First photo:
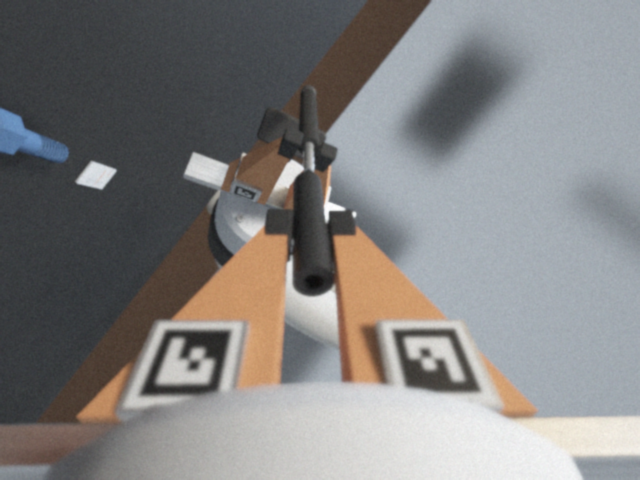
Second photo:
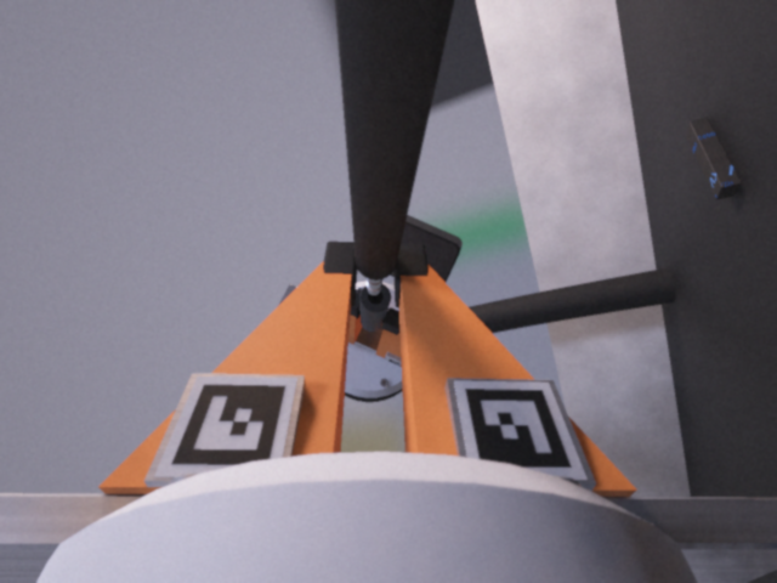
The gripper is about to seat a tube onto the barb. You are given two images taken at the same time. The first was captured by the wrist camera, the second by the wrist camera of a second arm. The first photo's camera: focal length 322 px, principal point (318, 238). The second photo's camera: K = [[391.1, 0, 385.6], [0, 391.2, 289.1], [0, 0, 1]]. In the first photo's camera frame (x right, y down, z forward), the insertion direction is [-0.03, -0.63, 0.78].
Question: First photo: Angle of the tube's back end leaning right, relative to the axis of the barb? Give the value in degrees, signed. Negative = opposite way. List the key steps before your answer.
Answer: Leading end at (307, 183)
50 mm back along its center line: (312, 273)
If it were straight, that would be at (307, 278)
The difference has a component of 5.7 px right
At about 3.86 px/mm, that's 5.7 / 3.86 = 1.5 mm
Its back end leans asin(1.5 / 50) = 2° that way, so its leading end points left
=> 2
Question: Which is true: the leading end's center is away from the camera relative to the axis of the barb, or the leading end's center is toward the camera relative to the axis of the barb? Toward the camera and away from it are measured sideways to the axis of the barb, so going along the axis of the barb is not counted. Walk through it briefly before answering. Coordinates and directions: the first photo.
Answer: Leading end at (307, 183), barb at (308, 172)
Gap along the axis ≈ 10.5 mm
Pushed straight on, it lands at (307, 170)
Its miss has a component of 1.4 px toward the camera
Scale that way ≈ 2.23 px/mm
Offset = 1.4 / 2.23 = 0.6 mm
=> toward
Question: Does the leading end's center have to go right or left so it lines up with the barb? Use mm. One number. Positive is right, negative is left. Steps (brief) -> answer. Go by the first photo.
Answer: Leading end at (307, 183), barb at (308, 172)
Gap along the axis ≈ 10.5 mm
Pushed straight on, it lands at (307, 170)
Its miss has a component of 1.4 px left
Scale that way ≈ 2.46 px/mm
Offset = 1.4 / 2.46 = 0.6 mm
=> 0.6
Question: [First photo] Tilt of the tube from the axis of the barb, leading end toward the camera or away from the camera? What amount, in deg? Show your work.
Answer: If it were straight, the tube would be seen about 29° from end-on
It's seen about 27° from end-on
Its back end leans 29 - 27 = 2° toward the camera, so its leading end points away from the camera
=> away, 2°
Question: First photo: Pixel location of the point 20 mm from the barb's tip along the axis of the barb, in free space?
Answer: (308, 198)
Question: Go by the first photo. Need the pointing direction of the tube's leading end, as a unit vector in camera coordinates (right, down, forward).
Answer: [-0.06, -0.60, 0.80]
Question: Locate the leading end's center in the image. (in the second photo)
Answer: (375, 296)
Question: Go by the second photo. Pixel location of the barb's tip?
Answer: (374, 289)
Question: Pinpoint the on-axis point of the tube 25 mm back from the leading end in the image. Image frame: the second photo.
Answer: (373, 309)
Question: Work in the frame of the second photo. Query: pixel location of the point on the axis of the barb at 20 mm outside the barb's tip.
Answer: (372, 304)
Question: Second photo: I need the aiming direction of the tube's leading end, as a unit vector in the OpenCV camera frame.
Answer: [0.06, -0.23, -0.97]
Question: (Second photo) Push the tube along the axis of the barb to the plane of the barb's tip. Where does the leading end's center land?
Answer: (376, 288)
